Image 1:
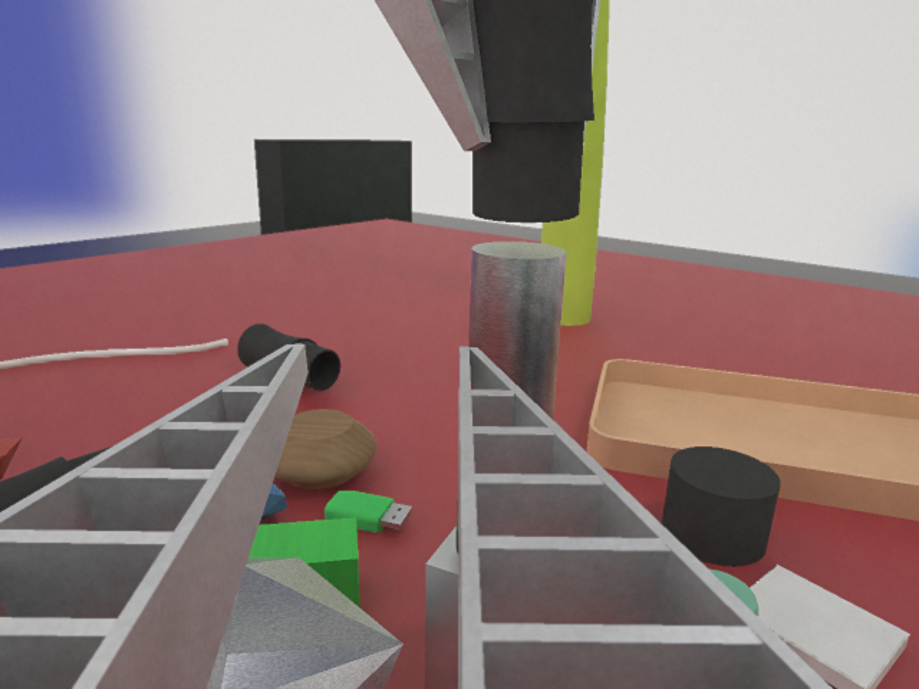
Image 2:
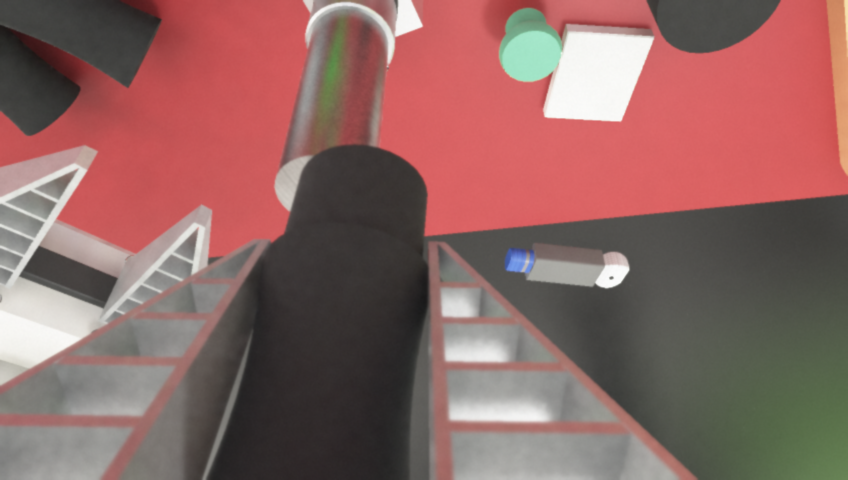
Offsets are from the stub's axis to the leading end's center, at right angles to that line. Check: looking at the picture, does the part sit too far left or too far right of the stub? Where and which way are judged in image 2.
Too far right
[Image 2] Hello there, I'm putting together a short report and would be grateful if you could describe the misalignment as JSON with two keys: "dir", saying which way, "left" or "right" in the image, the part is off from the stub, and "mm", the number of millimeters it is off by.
{"dir": "right", "mm": 8.4}
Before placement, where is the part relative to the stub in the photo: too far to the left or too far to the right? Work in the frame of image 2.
It's too far to the right.
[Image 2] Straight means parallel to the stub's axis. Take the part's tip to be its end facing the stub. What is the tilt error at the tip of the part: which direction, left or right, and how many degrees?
Right, 3°
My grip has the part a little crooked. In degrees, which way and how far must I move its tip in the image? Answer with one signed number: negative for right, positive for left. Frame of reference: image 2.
3°
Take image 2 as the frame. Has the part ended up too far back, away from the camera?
No
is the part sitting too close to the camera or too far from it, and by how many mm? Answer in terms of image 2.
too close to the camera, 9.4 mm
